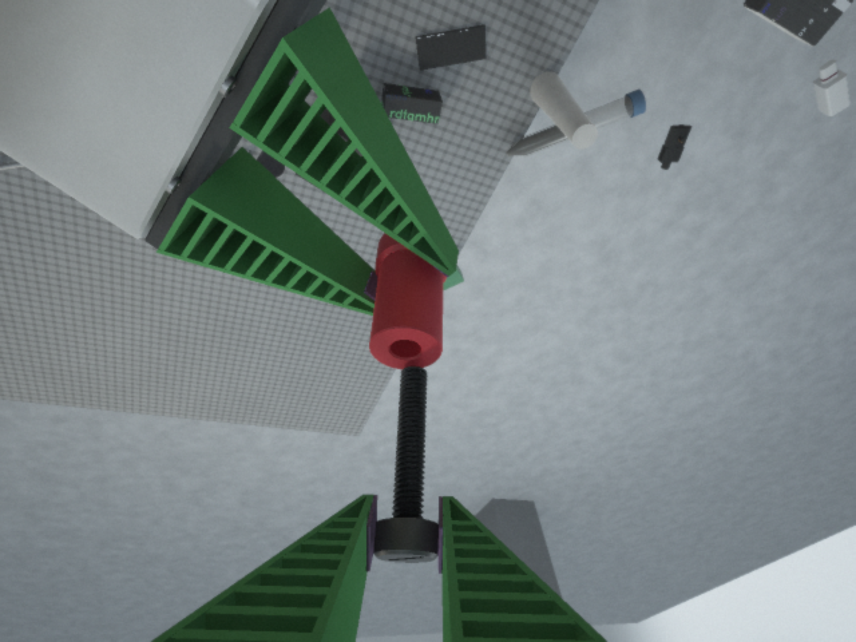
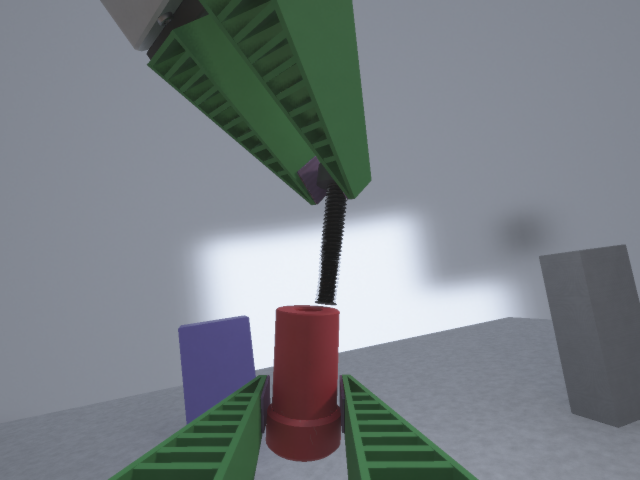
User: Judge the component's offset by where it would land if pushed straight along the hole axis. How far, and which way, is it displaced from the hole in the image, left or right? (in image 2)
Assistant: 5.8 mm right
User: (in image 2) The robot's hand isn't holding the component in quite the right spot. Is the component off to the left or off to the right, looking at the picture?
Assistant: It's off to the right.
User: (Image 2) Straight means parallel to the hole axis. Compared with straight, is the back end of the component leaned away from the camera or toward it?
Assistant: Away from the camera
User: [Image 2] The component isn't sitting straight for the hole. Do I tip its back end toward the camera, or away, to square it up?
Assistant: Toward
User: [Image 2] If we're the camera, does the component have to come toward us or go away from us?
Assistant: toward us
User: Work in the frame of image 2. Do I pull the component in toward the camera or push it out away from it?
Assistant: Pull it in toward the camera, 7.9 mm.
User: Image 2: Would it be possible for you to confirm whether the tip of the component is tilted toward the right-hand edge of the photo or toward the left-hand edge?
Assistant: It is tilted toward the left-hand edge.
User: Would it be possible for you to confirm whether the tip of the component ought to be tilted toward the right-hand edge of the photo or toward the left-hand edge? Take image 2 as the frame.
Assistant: It ought to be tilted toward the right-hand edge.
